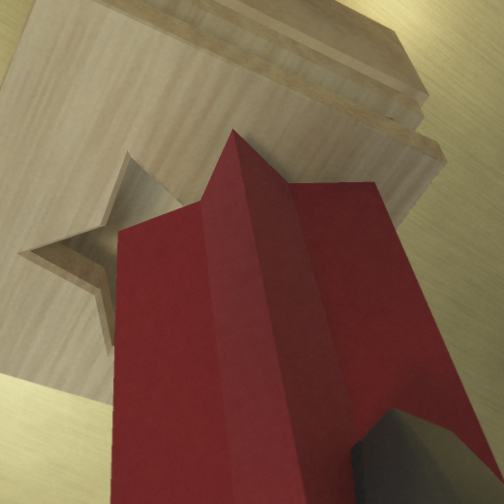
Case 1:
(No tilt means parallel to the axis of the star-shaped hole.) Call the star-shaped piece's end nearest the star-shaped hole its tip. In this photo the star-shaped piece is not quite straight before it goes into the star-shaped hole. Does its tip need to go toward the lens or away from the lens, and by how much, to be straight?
Away from the lens, 3°
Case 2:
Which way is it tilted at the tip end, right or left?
left
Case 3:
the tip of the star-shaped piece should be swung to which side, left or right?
right
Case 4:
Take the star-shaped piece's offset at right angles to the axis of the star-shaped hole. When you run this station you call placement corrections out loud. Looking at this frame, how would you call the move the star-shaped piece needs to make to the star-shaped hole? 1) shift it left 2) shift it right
1
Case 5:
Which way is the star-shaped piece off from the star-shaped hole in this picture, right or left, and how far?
Right, 15.9 mm
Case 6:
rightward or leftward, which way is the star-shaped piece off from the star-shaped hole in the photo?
rightward
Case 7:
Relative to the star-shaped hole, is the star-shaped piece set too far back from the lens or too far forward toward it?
Too far forward toward the lens, 9.7 mm.
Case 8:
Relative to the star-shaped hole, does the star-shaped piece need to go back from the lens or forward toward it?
Back from the lens, 9.7 mm.
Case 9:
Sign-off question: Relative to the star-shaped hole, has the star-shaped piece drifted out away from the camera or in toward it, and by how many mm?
In toward the camera, 9.7 mm
